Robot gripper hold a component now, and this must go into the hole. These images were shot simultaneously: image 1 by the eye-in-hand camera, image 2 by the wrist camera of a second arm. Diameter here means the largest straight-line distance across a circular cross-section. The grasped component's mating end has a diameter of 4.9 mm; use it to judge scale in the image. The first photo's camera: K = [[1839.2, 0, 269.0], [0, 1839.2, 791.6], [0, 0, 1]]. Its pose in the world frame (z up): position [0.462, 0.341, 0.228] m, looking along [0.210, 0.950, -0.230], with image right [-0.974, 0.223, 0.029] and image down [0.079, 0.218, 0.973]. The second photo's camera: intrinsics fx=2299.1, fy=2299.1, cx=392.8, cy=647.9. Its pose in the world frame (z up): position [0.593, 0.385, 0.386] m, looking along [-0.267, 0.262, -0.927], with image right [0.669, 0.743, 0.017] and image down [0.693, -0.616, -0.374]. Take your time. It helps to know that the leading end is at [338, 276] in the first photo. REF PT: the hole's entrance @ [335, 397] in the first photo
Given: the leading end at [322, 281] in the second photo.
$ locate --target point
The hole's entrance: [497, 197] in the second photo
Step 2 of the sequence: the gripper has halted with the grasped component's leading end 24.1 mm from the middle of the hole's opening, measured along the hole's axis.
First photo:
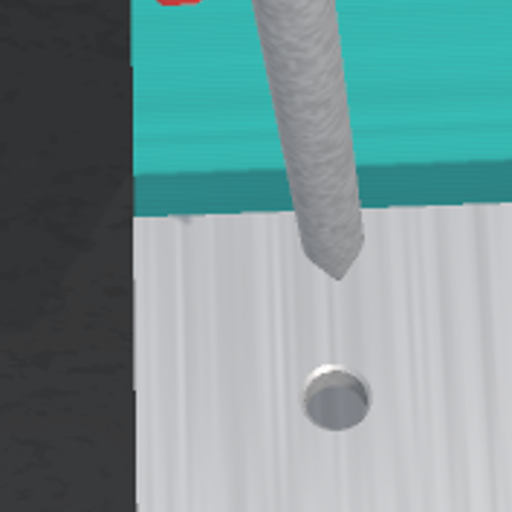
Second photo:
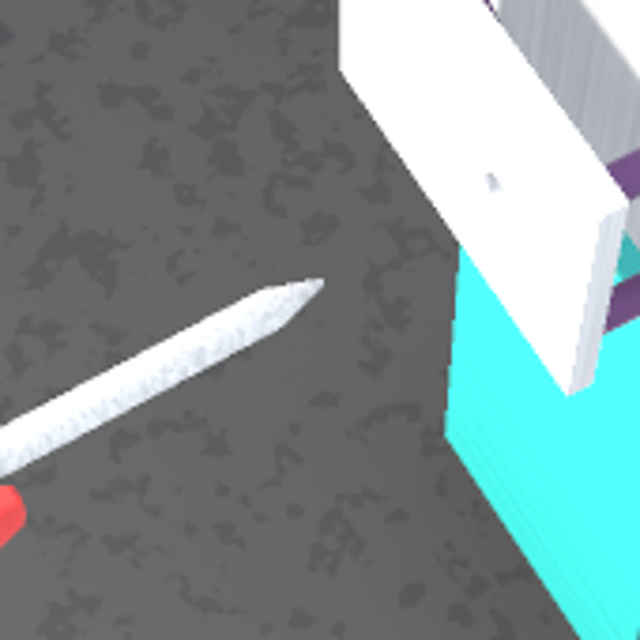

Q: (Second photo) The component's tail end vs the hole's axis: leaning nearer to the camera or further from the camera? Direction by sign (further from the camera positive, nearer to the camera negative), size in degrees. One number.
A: -7
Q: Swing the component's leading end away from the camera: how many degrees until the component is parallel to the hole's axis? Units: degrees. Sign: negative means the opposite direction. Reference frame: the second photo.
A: -7
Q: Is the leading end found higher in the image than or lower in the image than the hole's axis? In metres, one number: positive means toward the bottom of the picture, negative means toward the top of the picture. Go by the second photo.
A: -0.0003
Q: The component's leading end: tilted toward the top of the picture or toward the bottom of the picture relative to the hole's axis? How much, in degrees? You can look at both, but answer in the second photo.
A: 1° up
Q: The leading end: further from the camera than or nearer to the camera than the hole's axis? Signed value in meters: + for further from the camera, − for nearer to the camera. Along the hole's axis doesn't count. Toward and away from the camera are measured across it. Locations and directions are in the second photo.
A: -0.0007
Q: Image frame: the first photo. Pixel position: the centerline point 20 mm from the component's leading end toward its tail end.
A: [320, 163]
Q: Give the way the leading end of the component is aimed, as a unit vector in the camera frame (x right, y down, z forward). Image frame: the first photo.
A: [0.10, 0.13, 0.99]
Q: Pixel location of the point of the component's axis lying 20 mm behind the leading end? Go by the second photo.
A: [179, 357]
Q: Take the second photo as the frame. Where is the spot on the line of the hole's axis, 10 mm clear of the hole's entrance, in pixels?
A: [425, 232]
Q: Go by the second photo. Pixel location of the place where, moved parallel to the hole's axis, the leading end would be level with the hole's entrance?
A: [497, 193]
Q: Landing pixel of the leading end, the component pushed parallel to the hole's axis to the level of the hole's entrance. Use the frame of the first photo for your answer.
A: [335, 404]
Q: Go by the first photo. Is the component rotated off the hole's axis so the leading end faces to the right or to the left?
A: right
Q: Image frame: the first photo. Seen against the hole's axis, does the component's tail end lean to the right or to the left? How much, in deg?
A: 4° left
